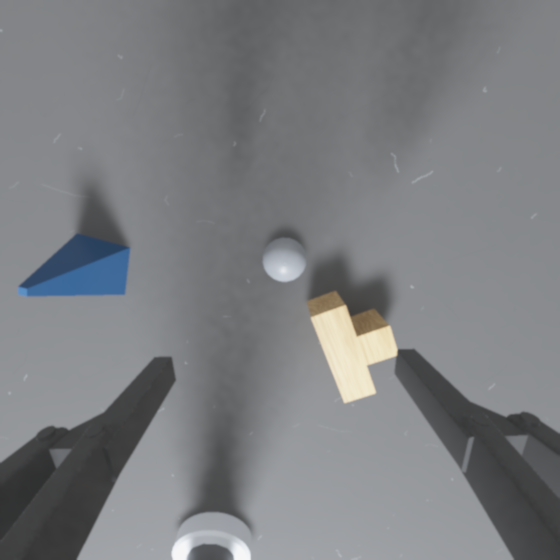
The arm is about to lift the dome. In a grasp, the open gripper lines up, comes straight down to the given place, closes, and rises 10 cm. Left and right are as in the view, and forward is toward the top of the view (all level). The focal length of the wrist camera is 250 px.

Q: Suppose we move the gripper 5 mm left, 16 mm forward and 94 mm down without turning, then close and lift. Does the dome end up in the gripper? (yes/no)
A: no
